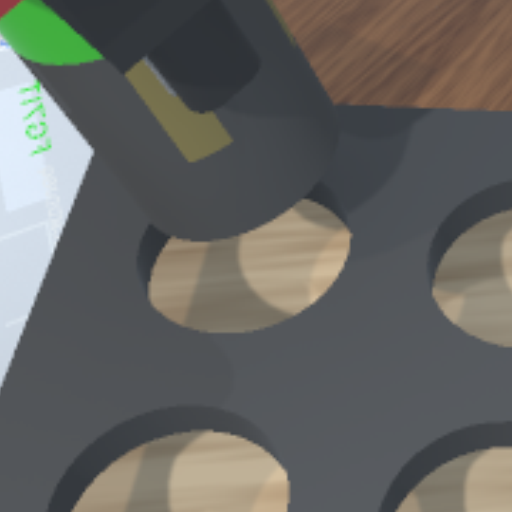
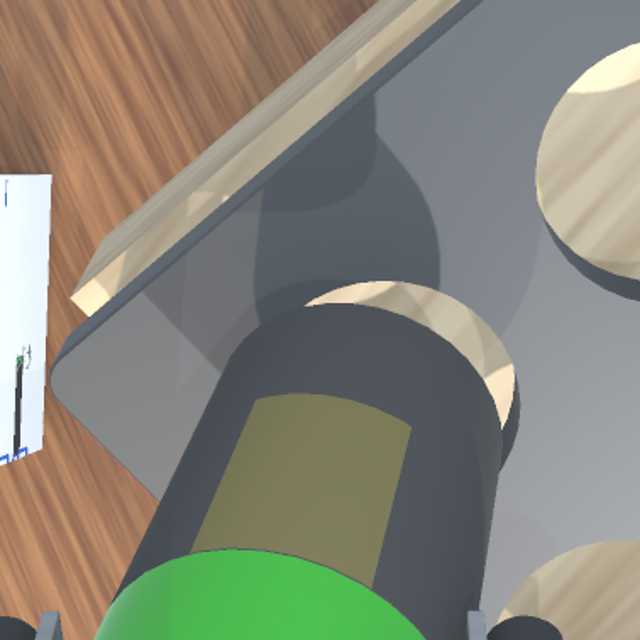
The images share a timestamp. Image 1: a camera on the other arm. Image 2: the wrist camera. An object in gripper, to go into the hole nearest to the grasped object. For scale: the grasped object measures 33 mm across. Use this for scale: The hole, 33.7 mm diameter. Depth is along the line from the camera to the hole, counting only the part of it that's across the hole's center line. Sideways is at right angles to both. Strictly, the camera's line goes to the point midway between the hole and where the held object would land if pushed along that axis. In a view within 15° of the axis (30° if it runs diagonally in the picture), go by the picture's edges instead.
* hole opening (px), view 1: [244, 245]
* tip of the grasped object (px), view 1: [240, 158]
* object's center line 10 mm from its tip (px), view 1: [210, 114]
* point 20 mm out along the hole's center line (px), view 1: [215, 164]
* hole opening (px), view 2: [385, 408]
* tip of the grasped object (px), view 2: [357, 426]
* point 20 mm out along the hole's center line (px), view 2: [385, 496]
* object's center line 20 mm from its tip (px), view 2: [318, 553]
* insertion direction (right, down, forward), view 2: [0.01, -0.20, 0.98]
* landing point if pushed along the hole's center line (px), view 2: [359, 368]
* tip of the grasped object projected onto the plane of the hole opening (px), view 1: [259, 216]

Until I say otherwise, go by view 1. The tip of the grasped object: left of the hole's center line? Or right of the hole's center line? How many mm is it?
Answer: 3.8 mm right

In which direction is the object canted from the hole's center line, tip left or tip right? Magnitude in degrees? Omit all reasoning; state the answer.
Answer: 12° right

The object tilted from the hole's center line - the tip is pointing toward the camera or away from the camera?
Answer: toward

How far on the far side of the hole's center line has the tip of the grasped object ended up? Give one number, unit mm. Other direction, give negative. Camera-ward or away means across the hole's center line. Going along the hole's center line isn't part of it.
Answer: 4.9

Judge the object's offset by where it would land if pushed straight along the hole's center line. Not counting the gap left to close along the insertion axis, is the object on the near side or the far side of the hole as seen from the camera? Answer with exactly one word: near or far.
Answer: far
